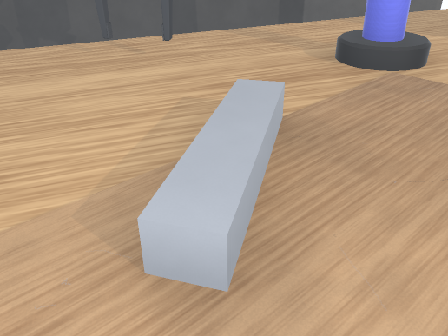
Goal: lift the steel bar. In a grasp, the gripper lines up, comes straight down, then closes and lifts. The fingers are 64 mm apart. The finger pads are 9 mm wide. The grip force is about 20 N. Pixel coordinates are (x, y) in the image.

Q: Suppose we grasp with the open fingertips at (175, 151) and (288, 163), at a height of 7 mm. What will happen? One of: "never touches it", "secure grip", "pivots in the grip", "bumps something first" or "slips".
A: secure grip
